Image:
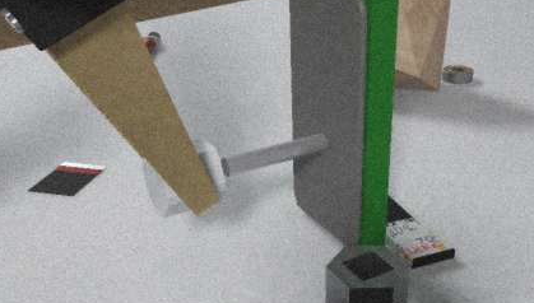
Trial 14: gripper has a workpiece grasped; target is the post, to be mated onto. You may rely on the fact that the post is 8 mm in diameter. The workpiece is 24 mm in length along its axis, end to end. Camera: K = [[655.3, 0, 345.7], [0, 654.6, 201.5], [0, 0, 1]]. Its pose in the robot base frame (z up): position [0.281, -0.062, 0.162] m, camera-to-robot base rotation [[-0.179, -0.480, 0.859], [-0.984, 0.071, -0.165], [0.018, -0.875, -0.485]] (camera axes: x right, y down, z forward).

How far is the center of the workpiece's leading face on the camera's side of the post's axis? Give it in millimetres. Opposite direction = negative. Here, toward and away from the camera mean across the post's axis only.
-2.2

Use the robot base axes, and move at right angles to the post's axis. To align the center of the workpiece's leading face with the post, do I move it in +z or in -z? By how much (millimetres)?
+z, 0.6 mm

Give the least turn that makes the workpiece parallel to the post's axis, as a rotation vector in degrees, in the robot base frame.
[0, 0, 0]

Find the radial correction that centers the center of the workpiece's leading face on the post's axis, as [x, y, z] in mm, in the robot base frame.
[-2.0, -0.9, 0.6]

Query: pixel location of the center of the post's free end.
(225, 167)

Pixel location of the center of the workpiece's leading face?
(211, 169)

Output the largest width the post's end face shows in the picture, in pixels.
20 px

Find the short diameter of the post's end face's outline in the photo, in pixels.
7 px

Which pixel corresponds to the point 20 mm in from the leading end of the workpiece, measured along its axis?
(163, 182)

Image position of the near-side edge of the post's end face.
(229, 166)

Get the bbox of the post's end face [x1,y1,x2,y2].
[221, 157, 229, 176]

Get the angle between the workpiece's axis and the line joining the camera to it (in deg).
70°

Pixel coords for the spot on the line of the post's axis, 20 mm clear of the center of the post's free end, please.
(178, 179)

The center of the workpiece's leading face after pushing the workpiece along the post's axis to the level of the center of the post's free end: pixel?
(223, 166)
